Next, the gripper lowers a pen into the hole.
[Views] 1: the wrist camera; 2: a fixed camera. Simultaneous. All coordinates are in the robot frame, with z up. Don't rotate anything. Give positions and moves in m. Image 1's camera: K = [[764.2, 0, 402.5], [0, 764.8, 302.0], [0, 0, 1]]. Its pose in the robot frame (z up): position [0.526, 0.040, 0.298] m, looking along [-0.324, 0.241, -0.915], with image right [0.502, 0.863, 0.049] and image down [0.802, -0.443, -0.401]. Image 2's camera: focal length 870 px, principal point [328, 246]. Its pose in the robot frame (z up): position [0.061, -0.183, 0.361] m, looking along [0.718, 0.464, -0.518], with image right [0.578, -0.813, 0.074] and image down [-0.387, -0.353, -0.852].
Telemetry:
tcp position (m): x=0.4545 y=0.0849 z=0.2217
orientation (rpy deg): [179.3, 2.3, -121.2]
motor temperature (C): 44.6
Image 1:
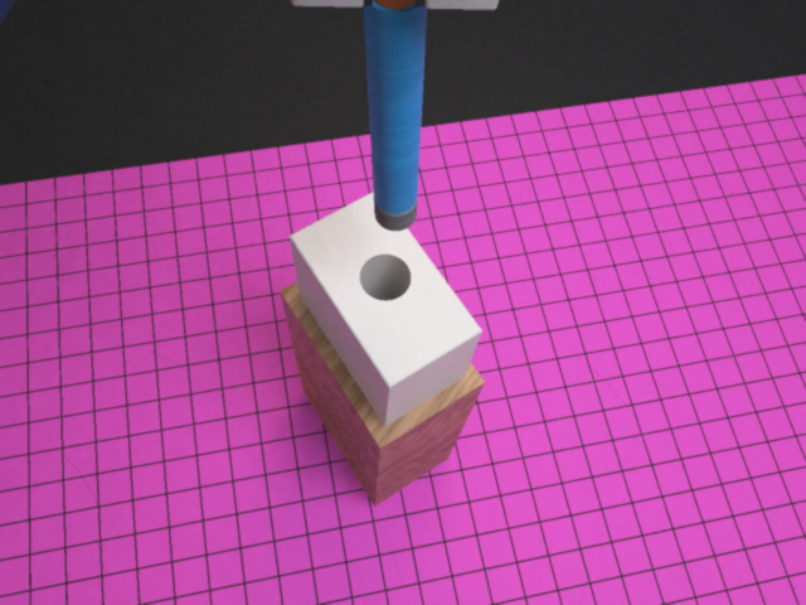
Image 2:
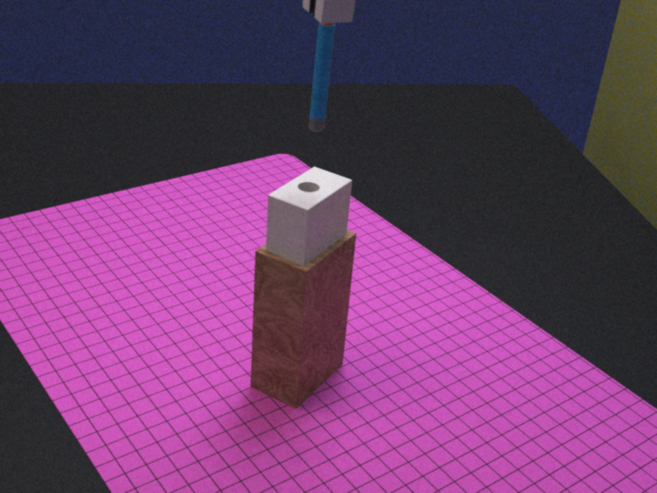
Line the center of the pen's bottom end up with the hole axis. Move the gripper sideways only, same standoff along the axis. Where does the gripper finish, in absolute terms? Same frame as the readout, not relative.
x=0.4514 y=0.0853 z=0.2217
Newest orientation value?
[179.3, 2.3, -121.2]
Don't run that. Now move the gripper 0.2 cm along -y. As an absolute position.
x=0.4545 y=0.0829 z=0.2217
